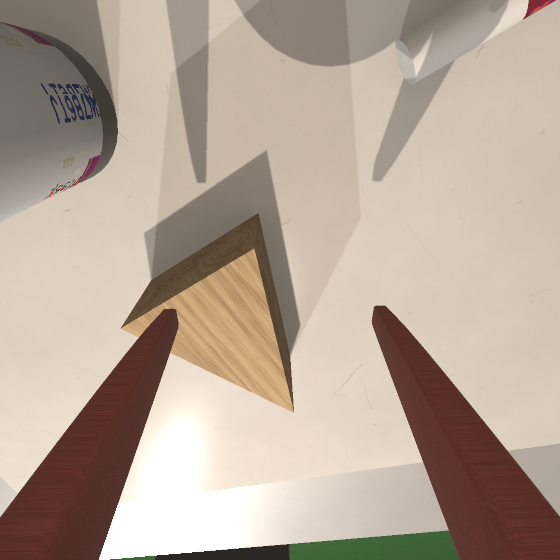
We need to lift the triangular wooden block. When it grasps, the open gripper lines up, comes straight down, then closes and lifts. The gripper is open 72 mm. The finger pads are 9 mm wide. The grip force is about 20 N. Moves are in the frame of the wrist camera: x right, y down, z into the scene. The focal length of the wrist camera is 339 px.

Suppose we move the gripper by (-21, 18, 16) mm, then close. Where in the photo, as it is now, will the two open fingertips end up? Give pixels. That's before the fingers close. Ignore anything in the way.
(138, 355) and (311, 352)

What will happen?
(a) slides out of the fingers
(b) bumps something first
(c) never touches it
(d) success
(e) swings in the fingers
c

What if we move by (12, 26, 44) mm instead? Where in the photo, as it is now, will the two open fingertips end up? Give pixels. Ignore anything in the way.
(228, 359) and (372, 357)

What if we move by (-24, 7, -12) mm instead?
(94, 342) and (310, 338)

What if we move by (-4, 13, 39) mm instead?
(194, 336) and (343, 333)

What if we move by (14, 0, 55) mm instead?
(235, 305) and (371, 303)
